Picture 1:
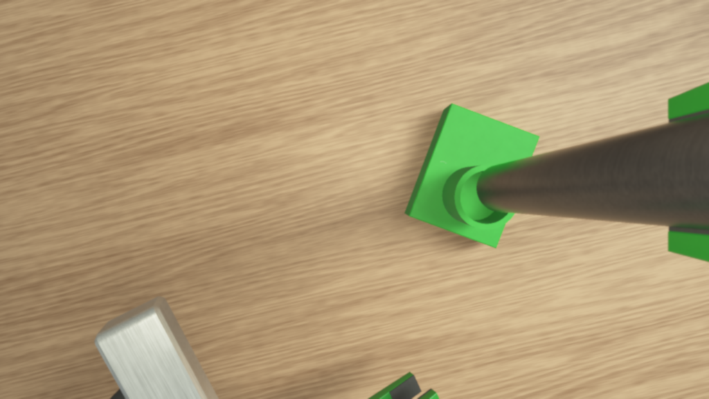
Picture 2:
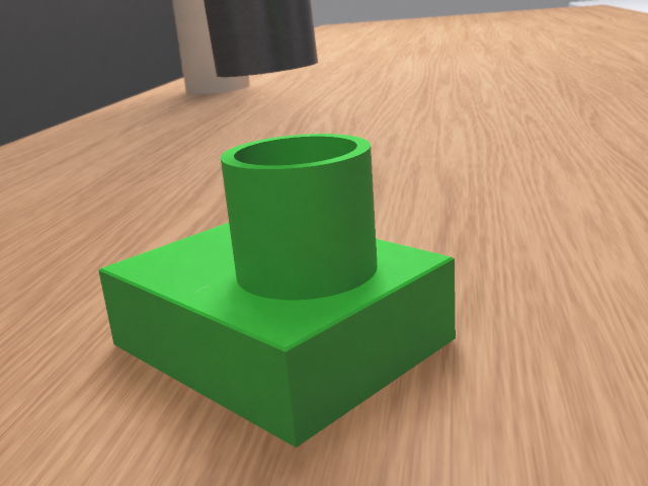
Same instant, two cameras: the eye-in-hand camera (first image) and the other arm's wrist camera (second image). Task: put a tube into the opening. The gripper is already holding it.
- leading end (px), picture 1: (500, 188)
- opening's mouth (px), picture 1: (487, 197)
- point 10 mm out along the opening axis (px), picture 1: (494, 198)
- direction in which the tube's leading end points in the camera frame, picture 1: [0.00, 0.00, 1.00]
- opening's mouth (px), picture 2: (295, 149)
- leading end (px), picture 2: (267, 68)
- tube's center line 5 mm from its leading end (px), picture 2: (263, 43)
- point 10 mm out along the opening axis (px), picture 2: (290, 101)
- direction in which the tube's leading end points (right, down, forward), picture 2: [0.12, 0.94, 0.33]
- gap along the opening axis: 16.5 mm
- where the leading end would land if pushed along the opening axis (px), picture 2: (275, 149)
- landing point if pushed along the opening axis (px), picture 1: (487, 187)
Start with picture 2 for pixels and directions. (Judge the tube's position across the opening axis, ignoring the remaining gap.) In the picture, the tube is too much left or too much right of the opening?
Too much left
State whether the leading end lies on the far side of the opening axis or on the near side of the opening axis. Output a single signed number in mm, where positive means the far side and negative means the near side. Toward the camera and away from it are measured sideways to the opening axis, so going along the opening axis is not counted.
2.2
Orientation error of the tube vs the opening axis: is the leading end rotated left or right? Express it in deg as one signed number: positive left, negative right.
-3
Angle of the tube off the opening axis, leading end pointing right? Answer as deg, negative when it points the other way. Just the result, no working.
3
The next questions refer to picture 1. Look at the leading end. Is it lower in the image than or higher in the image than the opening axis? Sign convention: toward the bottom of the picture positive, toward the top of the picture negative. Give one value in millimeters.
-4.6
